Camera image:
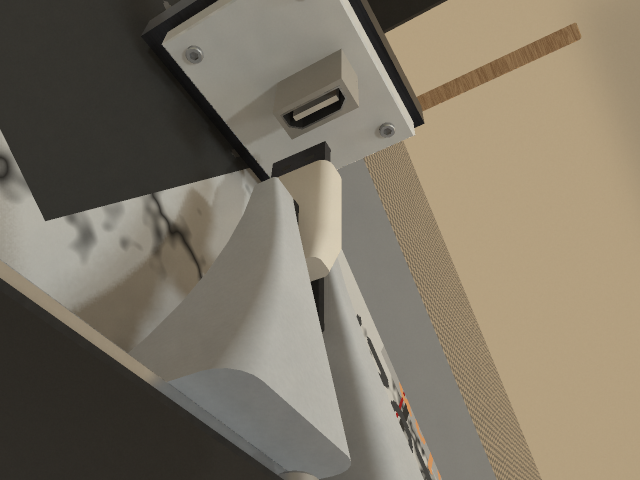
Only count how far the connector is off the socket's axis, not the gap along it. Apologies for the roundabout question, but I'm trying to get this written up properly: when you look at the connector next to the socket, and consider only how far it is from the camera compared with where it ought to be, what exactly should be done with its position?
Move it closer to the camera
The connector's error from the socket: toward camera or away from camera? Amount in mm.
Away from camera, 11.9 mm.
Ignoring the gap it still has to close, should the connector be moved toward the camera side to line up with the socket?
Yes
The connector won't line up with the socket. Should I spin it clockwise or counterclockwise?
Spin it 2° counterclockwise.
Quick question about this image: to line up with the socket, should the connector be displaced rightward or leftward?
It should be displaced rightward.
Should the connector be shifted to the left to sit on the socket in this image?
No
